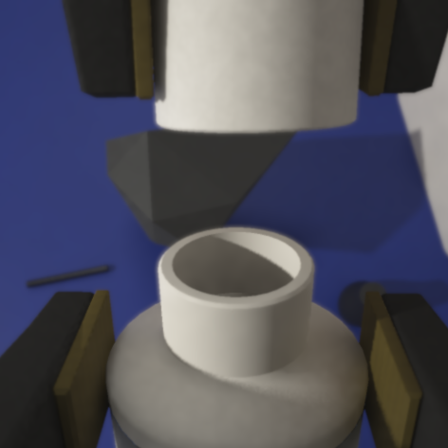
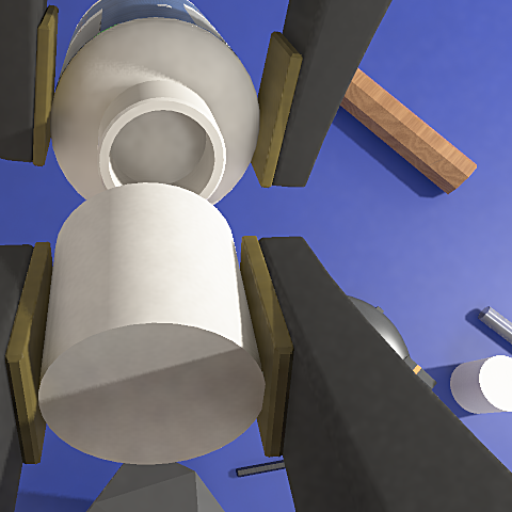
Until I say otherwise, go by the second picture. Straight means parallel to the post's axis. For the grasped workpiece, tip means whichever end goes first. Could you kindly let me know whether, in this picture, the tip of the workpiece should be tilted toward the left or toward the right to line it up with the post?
The tip should be tilted toward the left.
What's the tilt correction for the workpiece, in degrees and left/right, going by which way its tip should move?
2.1° left
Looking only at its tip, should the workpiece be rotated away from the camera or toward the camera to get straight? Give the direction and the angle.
Away from the camera, 11.4°
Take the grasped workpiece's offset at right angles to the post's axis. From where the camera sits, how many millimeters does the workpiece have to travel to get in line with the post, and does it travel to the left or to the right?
4.3 mm, to the right
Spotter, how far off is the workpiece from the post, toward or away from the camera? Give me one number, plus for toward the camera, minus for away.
-7.3 mm
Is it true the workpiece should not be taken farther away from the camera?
Yes
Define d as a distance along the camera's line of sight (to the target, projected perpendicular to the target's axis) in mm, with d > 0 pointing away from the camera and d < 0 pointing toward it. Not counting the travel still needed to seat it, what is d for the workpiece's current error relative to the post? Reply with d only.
7.3
